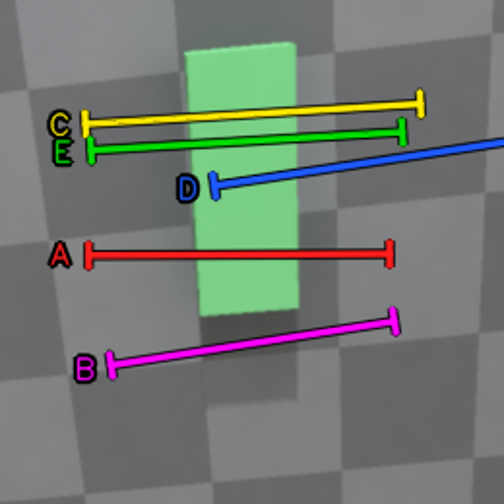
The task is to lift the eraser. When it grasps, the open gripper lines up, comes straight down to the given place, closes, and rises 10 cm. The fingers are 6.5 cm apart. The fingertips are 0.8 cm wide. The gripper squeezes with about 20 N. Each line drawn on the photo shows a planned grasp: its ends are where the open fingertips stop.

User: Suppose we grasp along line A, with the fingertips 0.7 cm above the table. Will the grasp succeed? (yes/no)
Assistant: yes
